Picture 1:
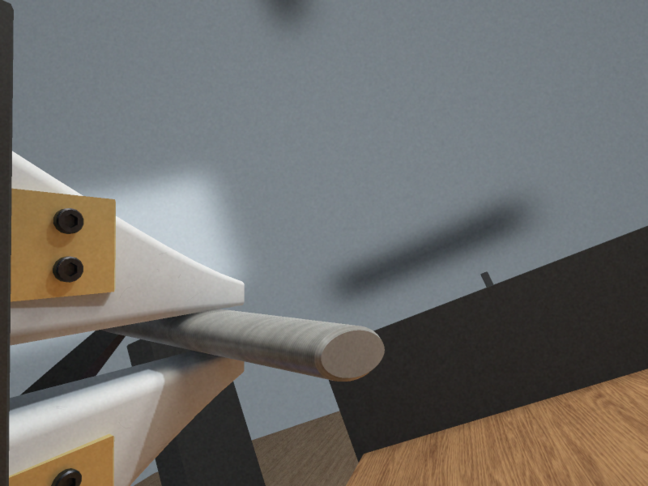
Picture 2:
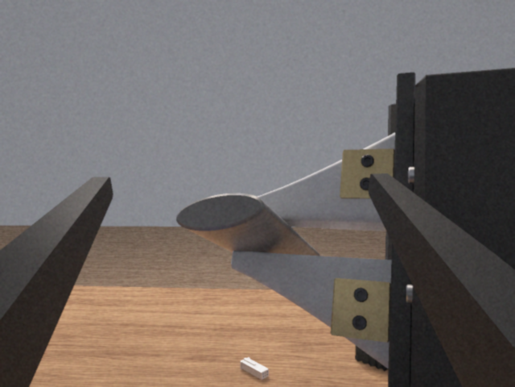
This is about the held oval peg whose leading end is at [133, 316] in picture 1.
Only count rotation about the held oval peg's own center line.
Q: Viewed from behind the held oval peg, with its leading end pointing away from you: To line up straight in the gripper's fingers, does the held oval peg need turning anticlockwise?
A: Yes
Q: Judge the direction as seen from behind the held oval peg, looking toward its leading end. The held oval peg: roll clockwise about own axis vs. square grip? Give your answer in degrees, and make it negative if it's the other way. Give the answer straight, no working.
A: 10
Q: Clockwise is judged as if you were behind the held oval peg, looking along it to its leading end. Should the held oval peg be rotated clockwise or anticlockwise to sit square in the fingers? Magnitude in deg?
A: 10° anticlockwise
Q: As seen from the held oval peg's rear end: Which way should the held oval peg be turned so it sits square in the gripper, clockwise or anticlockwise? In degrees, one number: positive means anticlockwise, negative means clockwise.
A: 10
